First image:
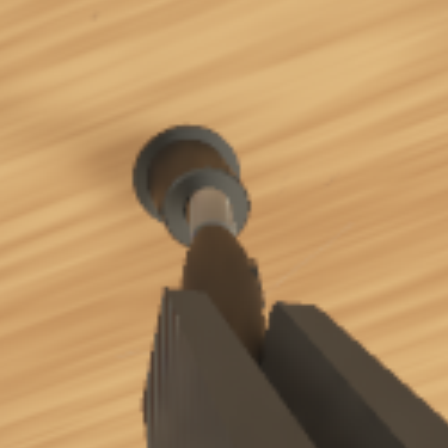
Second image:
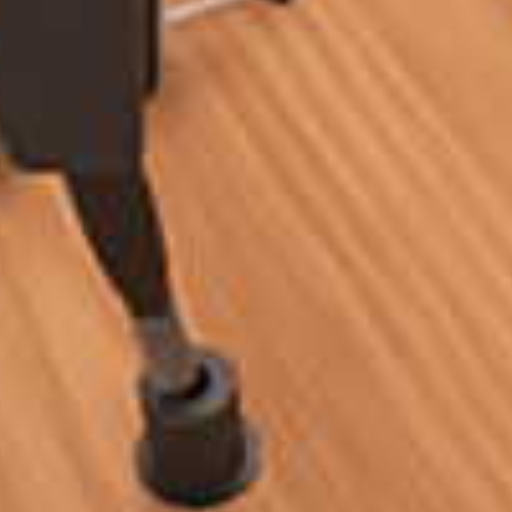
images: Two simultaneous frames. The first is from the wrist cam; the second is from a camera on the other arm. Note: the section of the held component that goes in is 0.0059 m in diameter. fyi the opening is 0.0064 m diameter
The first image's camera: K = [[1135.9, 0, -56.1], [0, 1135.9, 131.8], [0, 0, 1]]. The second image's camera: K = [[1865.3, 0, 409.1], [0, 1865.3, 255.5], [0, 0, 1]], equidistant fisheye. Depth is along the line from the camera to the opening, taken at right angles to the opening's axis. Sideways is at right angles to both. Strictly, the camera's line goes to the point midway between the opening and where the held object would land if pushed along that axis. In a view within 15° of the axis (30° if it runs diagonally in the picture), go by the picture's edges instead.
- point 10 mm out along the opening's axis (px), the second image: (178, 330)
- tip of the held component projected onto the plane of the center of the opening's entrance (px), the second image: (176, 383)
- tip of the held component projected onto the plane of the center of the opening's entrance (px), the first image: (205, 202)
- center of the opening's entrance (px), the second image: (186, 381)

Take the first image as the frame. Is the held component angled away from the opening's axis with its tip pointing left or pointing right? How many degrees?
right, 6.1°
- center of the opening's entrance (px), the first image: (206, 210)
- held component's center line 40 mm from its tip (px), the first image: (221, 304)
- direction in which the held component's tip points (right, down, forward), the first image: [0.19, -0.20, 0.96]
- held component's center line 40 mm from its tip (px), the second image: (109, 191)

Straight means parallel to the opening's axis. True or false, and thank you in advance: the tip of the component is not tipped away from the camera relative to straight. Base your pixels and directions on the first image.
False

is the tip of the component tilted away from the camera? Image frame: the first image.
yes

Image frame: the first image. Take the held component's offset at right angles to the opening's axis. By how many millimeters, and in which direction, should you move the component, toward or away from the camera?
1.2 mm away from the camera
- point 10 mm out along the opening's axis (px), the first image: (222, 235)
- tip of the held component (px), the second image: (174, 371)
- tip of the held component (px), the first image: (209, 207)

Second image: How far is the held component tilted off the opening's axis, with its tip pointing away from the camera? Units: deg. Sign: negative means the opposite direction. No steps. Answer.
9.5

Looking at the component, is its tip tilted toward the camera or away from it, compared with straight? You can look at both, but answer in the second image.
away
